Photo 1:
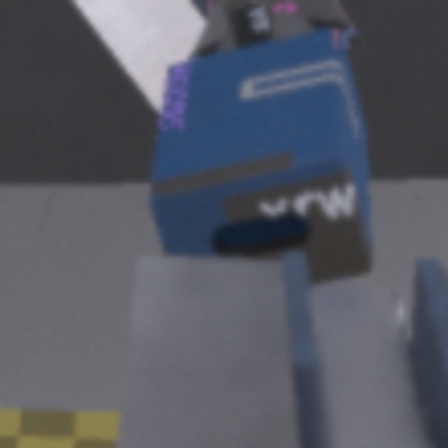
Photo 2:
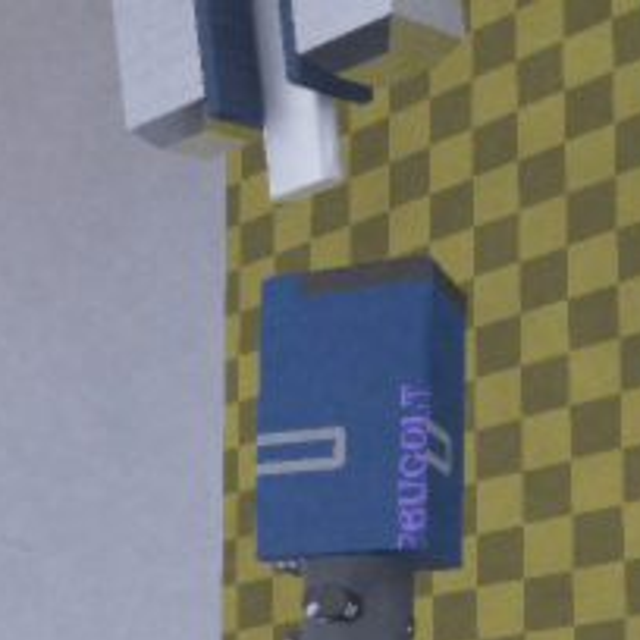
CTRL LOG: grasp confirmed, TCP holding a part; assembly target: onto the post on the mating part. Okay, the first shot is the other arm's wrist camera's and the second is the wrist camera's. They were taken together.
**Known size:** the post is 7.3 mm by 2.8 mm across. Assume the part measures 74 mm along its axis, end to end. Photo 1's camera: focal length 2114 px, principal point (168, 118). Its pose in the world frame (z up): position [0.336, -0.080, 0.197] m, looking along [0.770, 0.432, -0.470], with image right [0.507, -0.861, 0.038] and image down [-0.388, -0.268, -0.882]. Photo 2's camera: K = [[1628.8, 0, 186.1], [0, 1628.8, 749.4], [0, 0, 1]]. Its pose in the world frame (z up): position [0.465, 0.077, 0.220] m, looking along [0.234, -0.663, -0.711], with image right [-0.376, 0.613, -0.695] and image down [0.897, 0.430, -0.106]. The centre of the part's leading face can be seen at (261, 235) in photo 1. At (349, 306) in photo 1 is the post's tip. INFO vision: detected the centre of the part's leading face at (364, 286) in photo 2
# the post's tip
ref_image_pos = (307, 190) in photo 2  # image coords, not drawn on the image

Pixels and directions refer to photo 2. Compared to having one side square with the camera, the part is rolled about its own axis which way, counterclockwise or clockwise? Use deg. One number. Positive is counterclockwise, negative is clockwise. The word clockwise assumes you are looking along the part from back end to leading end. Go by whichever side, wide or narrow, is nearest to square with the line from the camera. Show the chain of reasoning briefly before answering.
Across its leading end, its midline runs from (282, 297) to (450, 274)
Square to the camera, that would run from (275, 286) to (454, 285)
So it's rolled about 21° counterclockwise
So: 21
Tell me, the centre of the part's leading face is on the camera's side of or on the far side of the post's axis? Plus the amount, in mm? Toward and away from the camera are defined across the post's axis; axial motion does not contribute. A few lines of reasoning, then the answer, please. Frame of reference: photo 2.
Photo 2: leading end at (364, 286), post at (307, 190)
Photo 1: leading end at (261, 235), post at (349, 306)
Let g be the gap along the axis, d the offset away from photo 2's camera, and s the offset to the right in photo 2
s ≈ 3.9 mm
In photo 2 it looks 8.2 mm out along the axis: 0.96 g + 0.27 d = 8.2
In photo 1 it looks 6.2 mm out along the axis: 0.35 g - 0.85 d - 0.38 s = 6.2
Solving: g = 9.9 mm, d = -4.9 mm
So: camera's side, 4.9 mm
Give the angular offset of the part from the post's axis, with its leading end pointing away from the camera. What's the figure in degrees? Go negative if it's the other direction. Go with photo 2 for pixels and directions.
7
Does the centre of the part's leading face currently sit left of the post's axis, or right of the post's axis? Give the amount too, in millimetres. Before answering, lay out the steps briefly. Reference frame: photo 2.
Leading end at (364, 286), post at (307, 190)
Gap along the axis ≈ 9.9 mm
Pushed straight on, it lands at (351, 167)
Its miss has a component of 46.3 px right
Scale that way ≈ 11.86 px/mm
Offset = 46.3 / 11.86 = 3.9 mm
So: right, 3.9 mm
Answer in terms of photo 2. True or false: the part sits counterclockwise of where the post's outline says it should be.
False.
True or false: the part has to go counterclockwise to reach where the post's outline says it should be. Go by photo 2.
True.
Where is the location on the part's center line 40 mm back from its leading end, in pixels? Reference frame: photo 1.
(270, 23)
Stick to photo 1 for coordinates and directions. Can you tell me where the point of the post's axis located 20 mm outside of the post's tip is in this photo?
(334, 217)
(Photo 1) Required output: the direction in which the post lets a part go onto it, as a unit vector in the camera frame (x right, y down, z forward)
[-0.02, 0.26, -0.96]
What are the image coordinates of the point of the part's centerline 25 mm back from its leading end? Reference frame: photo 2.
(358, 582)
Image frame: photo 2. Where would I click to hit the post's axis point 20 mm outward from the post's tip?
(333, 421)
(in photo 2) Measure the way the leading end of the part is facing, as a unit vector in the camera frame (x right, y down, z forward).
[0.03, -1.00, 0.06]
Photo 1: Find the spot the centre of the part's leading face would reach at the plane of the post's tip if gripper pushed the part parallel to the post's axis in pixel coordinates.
(263, 281)
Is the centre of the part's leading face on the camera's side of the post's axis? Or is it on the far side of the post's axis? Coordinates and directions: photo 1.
camera's side
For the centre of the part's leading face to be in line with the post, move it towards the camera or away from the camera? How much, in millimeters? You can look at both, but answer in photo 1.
away, 2.5 mm
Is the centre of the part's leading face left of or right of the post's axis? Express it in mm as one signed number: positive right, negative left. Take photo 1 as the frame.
-5.7
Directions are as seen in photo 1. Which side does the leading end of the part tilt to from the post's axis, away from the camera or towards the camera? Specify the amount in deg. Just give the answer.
away, 10 deg
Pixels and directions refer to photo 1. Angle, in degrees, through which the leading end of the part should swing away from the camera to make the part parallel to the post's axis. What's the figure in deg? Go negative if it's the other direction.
-10
